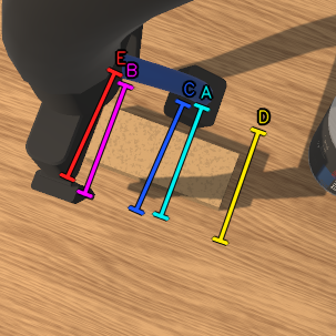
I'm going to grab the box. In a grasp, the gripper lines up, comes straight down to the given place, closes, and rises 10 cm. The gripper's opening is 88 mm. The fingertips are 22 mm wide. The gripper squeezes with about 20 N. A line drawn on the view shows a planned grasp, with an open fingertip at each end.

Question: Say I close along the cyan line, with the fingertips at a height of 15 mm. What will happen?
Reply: It's held firmly, and lifts cleanly.
